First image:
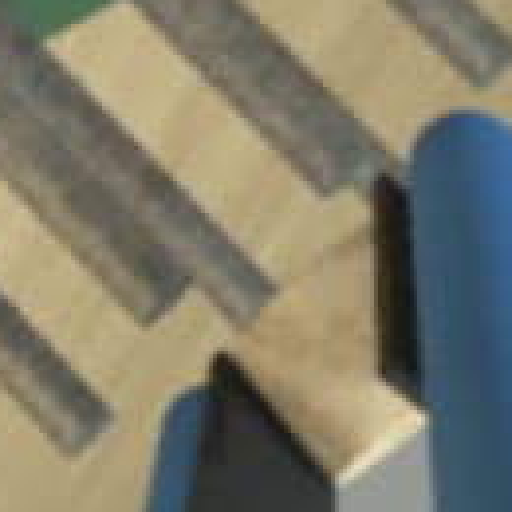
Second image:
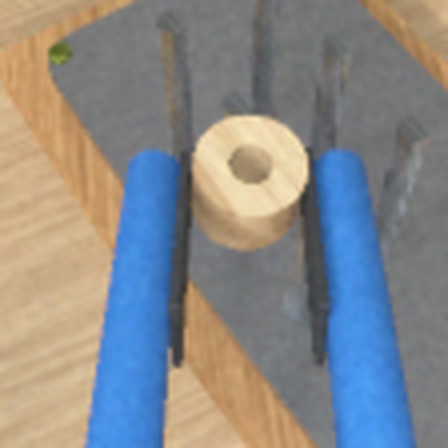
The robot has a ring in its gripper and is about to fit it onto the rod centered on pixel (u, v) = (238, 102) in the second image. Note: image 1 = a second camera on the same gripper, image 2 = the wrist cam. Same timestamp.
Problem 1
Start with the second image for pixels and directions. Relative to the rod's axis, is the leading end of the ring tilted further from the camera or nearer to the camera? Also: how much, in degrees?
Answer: 1° further

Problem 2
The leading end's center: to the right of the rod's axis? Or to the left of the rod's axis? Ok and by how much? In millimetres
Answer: 1.0 mm right

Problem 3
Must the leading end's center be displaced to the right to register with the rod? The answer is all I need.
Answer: No

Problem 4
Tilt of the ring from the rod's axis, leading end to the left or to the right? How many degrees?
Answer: 5° left

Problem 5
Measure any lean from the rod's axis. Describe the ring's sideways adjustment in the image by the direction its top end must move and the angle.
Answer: Left, 5°

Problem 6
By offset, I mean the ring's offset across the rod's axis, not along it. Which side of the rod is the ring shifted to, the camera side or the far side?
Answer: The camera side, 26.0 mm.
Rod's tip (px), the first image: [346, 176]
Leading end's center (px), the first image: [318, 281]
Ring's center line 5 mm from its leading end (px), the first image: [359, 330]
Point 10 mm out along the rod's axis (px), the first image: [423, 254]
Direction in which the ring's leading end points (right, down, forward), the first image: [-0.63, -0.77, 0.15]
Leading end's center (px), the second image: [243, 201]
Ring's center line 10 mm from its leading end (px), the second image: [249, 173]
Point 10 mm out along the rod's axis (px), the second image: [238, 72]
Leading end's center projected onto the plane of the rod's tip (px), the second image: [242, 226]
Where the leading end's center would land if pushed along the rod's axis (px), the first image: [237, 197]
